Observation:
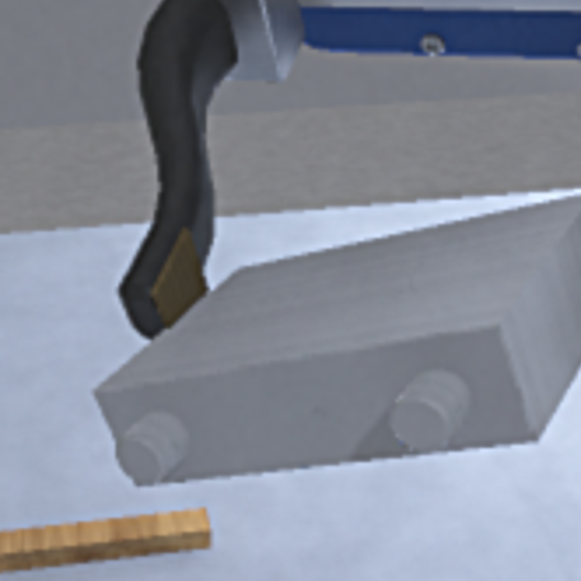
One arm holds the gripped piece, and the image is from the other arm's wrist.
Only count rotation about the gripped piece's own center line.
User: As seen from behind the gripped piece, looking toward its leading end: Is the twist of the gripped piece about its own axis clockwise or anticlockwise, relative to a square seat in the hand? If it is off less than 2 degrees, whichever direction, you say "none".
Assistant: clockwise
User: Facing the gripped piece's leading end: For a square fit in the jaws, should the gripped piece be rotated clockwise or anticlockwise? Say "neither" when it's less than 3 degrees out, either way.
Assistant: clockwise
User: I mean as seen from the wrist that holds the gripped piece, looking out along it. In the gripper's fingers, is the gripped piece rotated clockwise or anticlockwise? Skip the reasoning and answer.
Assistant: clockwise
